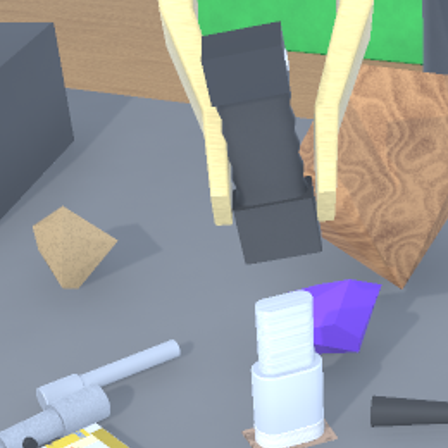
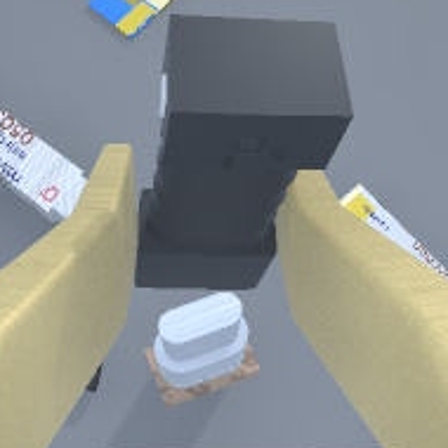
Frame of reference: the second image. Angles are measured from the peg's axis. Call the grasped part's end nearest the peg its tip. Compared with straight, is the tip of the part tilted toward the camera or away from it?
The tip is tilted 3° toward the camera.
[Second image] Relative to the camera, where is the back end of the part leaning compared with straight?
Away from the camera
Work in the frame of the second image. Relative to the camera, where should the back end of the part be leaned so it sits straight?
Toward the camera
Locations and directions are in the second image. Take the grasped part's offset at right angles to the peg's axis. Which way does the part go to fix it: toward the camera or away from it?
Toward the camera, 6.9 mm.
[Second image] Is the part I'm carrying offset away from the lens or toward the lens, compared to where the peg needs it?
It's offset away from the lens.
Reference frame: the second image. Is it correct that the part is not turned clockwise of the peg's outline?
No
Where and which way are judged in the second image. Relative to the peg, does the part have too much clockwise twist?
Yes.
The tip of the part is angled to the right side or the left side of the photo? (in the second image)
It is angled to the left side.
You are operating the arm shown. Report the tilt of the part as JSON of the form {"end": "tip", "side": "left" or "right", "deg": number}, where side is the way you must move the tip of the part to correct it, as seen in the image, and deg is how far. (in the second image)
{"end": "tip", "side": "right", "deg": 8}
